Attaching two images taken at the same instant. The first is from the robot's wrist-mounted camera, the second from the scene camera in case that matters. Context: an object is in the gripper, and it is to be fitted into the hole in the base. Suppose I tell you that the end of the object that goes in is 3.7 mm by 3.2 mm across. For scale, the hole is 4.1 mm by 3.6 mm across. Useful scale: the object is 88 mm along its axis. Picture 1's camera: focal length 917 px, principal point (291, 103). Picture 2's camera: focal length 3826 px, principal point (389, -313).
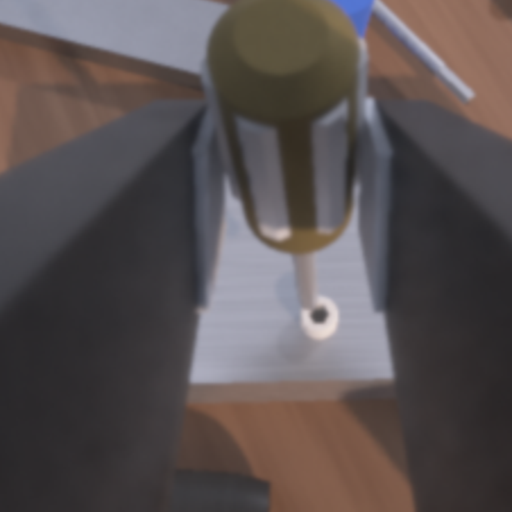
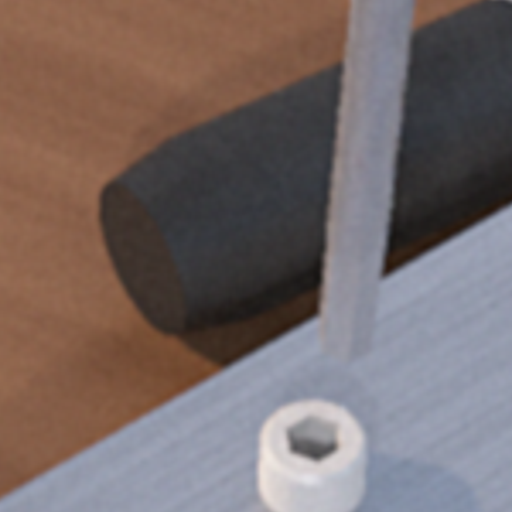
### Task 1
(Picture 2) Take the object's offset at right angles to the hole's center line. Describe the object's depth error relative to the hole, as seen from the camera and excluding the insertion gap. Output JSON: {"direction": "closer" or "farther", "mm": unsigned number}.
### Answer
{"direction": "farther", "mm": 1.1}

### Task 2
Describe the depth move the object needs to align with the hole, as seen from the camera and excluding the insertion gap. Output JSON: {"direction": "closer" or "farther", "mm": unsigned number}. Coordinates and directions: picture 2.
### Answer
{"direction": "closer", "mm": 1.1}

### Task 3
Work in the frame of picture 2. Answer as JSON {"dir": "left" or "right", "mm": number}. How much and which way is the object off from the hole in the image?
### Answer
{"dir": "right", "mm": 1.6}

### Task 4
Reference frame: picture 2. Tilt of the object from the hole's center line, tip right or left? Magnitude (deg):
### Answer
left, 2°

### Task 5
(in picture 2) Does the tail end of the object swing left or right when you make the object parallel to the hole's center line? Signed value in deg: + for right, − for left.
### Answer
-2
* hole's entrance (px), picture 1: (318, 314)
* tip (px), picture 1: (308, 301)
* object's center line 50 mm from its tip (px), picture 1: (297, 191)
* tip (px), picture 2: (344, 343)
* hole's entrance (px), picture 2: (314, 438)
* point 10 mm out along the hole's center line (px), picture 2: (319, 335)
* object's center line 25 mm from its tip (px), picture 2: (375, 65)
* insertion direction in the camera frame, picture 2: [-0.04, 0.78, 0.63]
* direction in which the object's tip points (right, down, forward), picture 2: [-0.08, 0.78, 0.62]
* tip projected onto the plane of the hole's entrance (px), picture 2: (340, 426)
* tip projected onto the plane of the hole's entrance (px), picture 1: (308, 313)

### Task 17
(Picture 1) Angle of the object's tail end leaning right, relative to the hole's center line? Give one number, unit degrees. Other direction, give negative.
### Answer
-2

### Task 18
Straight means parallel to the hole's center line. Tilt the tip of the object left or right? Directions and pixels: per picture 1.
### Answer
Left
